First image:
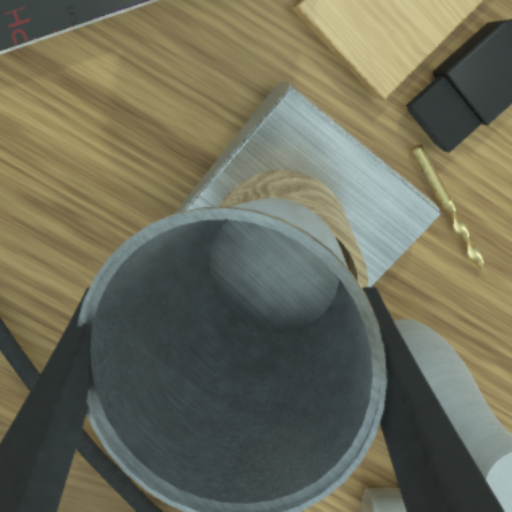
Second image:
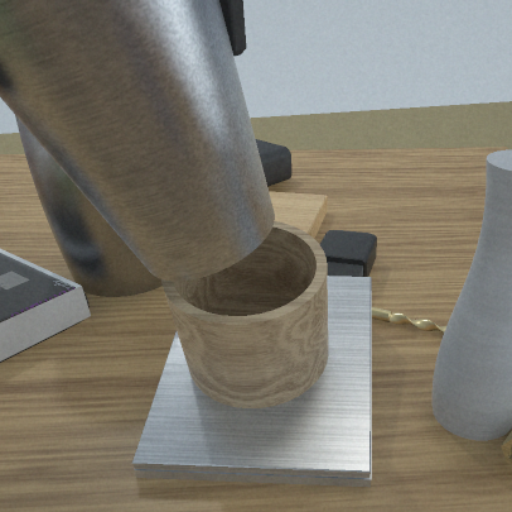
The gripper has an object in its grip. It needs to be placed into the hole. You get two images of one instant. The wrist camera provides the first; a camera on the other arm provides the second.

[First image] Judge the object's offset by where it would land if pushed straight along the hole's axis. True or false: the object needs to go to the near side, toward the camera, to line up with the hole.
False
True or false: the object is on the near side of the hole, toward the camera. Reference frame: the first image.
True
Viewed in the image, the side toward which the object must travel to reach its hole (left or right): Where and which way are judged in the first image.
Right
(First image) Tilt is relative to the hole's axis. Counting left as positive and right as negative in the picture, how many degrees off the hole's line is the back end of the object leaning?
9°
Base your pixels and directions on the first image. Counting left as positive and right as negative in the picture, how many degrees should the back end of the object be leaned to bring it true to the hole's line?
-9°
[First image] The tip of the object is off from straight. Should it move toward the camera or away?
toward
